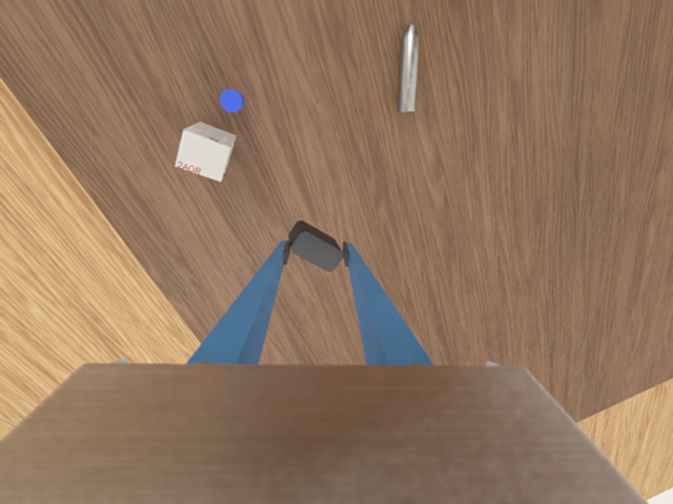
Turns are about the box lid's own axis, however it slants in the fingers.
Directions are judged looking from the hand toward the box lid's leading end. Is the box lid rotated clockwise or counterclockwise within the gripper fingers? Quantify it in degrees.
31 deg clockwise
